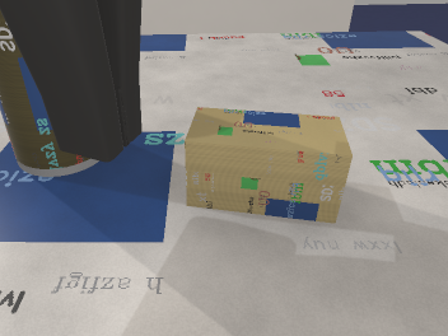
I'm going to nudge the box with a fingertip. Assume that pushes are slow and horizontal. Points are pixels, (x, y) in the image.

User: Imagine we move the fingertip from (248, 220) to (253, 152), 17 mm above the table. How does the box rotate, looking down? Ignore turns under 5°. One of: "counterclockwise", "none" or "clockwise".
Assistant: clockwise
